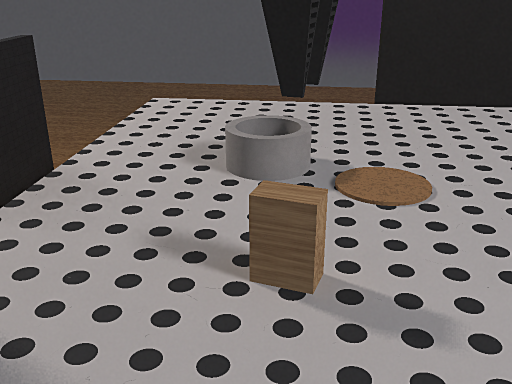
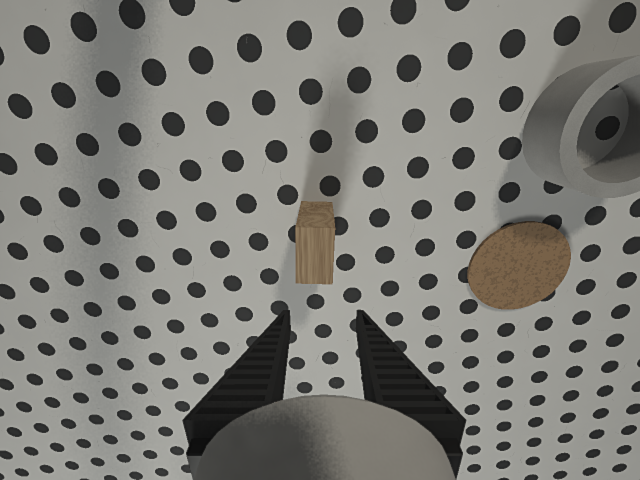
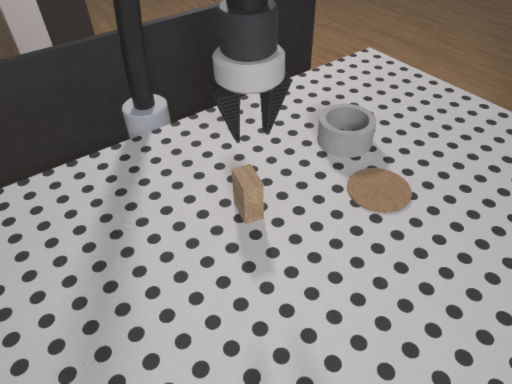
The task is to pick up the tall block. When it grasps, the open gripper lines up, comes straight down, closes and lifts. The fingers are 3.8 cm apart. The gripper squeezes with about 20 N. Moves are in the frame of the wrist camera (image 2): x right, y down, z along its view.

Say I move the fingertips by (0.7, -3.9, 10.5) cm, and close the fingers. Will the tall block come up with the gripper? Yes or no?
No

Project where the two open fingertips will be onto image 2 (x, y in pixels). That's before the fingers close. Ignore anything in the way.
(308, 248) and (350, 248)

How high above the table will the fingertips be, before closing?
3.0 cm
